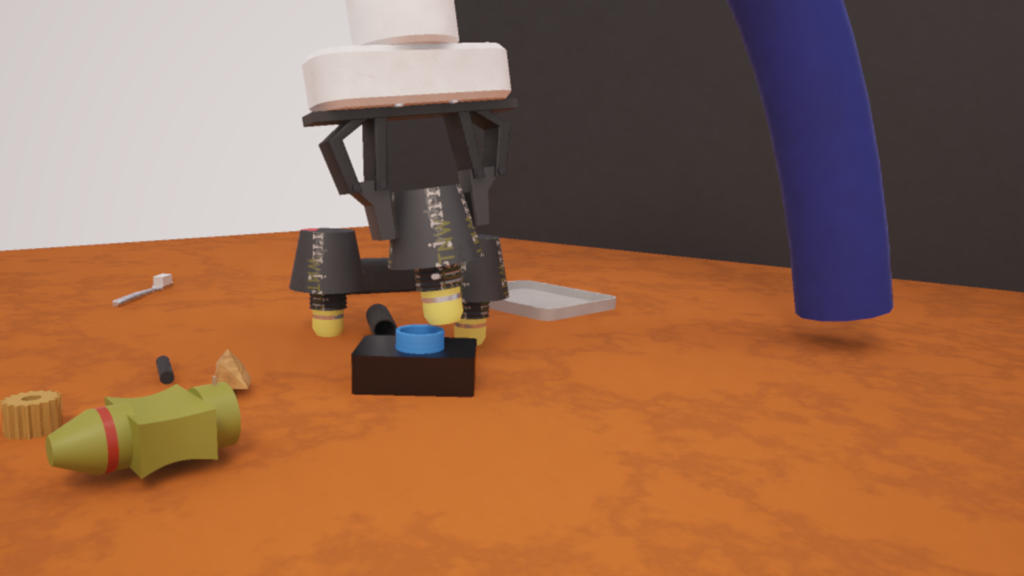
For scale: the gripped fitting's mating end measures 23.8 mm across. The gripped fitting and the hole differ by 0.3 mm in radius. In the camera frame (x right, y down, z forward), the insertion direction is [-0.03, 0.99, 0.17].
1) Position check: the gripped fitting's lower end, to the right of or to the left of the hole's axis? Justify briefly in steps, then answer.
Leading end at (444,321), hole at (420,329)
Gap along the axis ≈ 4.3 mm
Pushed straight in, it lands at (444,328)
Its miss has a component of 24.4 px to the right
Scale that way ≈ 1.65 px/mm
Offset = 24.4 / 1.65 = 14.8 mm
So: right

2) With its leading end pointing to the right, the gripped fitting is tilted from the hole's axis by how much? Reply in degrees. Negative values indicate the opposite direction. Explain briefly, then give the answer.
Leading end at (444,321)
50 mm back along its center line: (433,240)
If it were straight, that would be at (446,239)
The difference has a component of 12.8 px to the left
At about 1.67 px/mm, that's 12.8 / 1.67 = 7.7 mm
Its back end leans asin(7.7 / 50) = 9° that way, so its leading end points to the right
So: 9

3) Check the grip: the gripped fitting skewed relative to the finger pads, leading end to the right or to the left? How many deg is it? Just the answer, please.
0°

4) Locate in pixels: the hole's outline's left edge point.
(399,329)

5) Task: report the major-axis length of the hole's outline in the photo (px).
40 px

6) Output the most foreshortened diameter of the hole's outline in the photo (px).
9 px

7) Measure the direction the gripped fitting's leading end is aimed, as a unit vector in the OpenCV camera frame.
[0.12, 0.98, 0.15]
